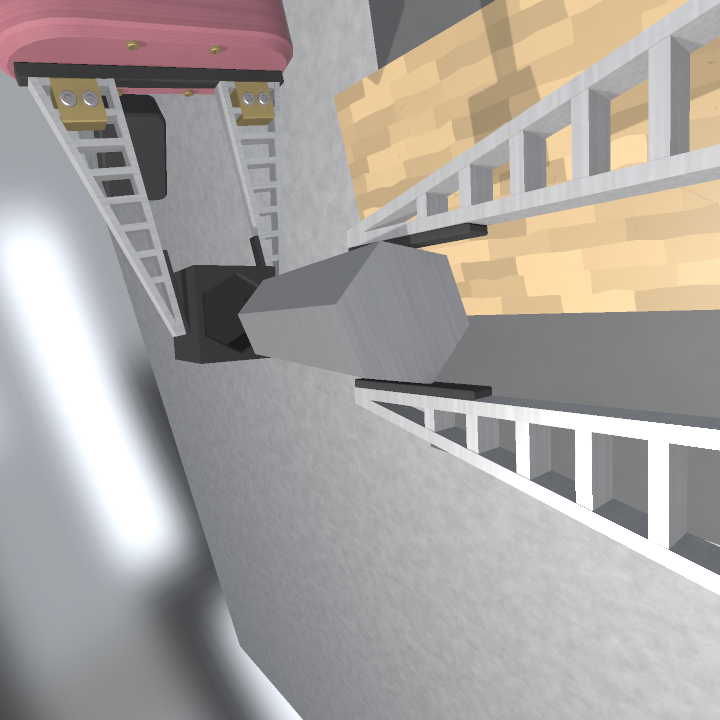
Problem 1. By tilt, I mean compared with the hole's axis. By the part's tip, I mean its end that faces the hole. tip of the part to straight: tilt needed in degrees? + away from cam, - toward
-9.0°
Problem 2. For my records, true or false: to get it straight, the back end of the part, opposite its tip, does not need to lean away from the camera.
False
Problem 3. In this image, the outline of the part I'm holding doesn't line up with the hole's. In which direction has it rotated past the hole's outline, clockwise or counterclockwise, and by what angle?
Counterclockwise, 20.3°.
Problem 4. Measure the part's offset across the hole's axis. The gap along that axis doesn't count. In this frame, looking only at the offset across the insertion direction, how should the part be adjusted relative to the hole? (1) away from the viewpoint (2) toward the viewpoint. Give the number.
2
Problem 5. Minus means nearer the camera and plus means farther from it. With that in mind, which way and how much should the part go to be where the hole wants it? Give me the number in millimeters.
-6.1 mm
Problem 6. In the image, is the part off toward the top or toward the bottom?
Bottom
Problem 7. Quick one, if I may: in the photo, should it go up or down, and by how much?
Up, 4.0 mm
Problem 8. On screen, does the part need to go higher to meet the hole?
Yes
